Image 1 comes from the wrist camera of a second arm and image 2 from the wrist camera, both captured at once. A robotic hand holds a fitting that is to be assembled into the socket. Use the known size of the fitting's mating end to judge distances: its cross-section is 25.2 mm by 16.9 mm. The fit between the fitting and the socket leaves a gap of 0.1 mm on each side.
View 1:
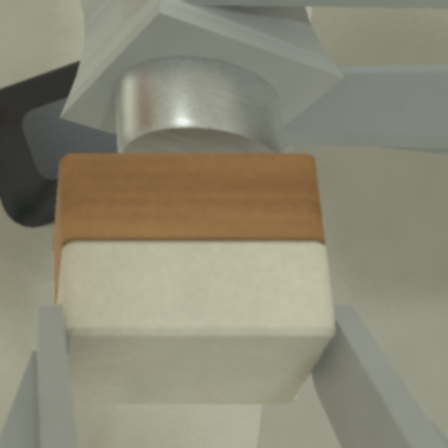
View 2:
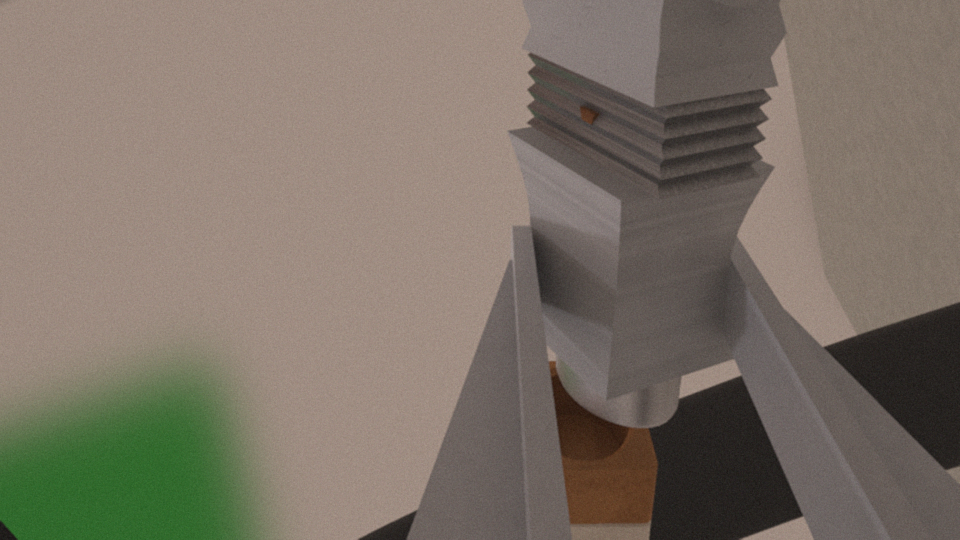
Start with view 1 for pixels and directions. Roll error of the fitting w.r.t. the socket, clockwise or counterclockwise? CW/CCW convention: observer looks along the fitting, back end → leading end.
Counterclockwise

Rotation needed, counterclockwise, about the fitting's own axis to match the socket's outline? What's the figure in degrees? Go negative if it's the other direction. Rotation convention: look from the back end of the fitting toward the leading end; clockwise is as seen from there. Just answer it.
-26.8

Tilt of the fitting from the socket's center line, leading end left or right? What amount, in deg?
0.1 degrees right

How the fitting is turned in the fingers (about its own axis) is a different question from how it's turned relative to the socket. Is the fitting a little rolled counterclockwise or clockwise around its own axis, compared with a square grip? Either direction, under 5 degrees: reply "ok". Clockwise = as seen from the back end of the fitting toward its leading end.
Counterclockwise

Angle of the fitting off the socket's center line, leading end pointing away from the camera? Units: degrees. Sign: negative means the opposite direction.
0.2

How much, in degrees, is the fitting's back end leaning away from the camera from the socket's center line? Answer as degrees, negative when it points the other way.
-0.2

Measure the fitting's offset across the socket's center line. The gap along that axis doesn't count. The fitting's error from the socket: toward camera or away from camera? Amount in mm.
Away from camera, 6 mm.

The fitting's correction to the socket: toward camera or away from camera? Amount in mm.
Toward camera, 6 mm.

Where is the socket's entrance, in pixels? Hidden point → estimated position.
(176, 200)

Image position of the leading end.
(203, 165)

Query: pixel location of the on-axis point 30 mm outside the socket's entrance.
(163, 12)

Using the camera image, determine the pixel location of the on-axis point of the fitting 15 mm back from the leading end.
(196, 73)

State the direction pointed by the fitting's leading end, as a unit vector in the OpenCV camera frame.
[0.00, 0.92, -0.39]

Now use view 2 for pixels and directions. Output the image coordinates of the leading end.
(614, 385)

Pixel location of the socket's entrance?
(579, 409)

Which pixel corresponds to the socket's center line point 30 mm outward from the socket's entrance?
(589, 255)

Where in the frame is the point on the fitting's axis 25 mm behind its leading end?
(625, 250)

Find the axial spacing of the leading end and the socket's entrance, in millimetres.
8

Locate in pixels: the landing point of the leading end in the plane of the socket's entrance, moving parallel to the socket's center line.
(611, 426)

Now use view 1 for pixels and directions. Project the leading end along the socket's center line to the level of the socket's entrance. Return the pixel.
(208, 219)
